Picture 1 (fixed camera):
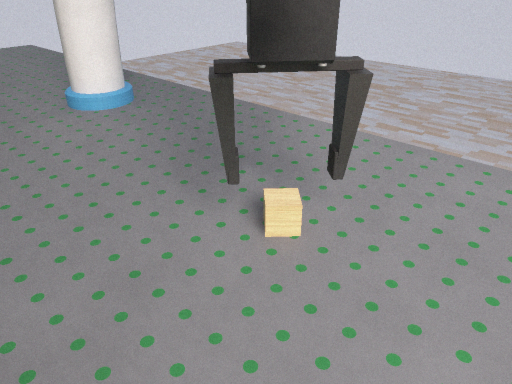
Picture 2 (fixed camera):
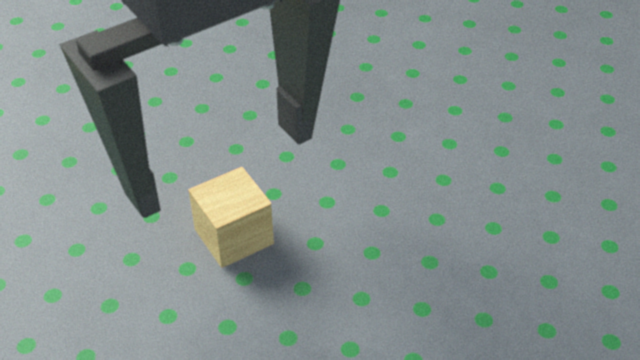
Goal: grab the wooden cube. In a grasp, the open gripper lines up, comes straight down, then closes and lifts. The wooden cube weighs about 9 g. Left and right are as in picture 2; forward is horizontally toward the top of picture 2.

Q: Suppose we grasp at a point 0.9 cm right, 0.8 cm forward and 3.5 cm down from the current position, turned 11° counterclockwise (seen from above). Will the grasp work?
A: Yes.
